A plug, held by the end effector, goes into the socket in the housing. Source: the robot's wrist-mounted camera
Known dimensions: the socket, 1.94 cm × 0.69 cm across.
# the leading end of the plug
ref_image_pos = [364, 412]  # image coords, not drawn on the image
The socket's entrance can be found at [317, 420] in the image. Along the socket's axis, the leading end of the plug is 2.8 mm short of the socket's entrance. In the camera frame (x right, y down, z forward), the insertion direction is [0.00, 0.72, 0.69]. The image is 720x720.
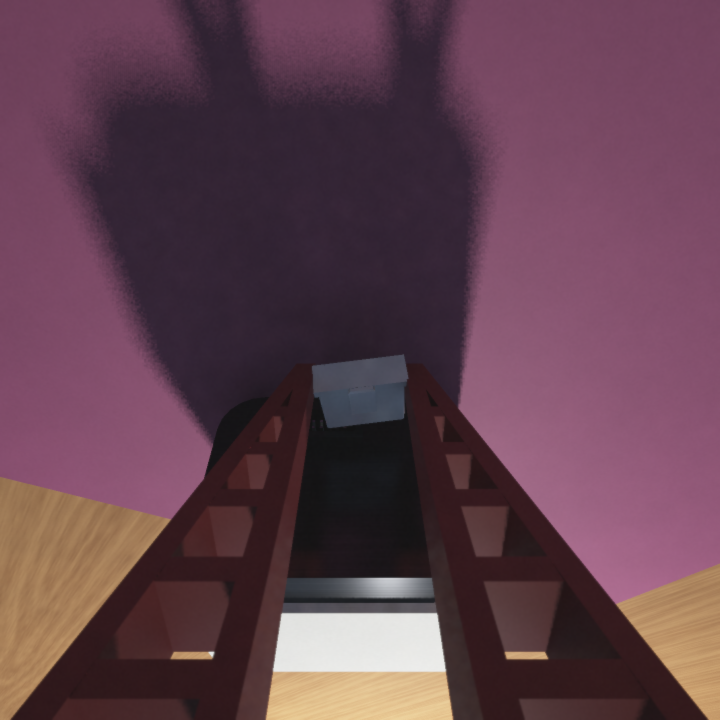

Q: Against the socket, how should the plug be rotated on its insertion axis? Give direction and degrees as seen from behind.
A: Clockwise 5°

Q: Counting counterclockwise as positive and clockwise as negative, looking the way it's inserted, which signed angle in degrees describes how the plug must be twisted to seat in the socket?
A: -5°

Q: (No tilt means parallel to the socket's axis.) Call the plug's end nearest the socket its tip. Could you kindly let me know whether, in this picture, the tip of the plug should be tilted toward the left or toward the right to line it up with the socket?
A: The tip should be tilted toward the left.

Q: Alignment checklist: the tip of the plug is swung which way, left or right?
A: right

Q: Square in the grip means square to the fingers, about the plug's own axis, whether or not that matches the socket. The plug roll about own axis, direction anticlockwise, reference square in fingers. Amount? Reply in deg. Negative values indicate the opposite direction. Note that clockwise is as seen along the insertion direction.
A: 6

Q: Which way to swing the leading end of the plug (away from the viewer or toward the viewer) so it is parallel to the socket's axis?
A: toward

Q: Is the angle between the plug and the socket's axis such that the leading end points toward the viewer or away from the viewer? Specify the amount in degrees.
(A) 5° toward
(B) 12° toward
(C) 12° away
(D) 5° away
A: C

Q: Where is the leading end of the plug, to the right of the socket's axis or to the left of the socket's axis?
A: right

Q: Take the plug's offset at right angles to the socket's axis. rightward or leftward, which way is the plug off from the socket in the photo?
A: rightward
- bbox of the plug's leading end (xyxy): [325, 396, 404, 428]
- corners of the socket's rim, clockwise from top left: [280, 409], [355, 409], [355, 431], [276, 431]
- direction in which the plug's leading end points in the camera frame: [0.07, 0.56, 0.83]
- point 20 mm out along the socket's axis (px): [311, 363]
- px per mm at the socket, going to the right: 4.0
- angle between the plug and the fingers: 60°
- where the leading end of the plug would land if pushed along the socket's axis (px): [364, 419]
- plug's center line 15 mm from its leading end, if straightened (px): [365, 369]
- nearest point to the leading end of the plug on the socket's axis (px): [316, 413]
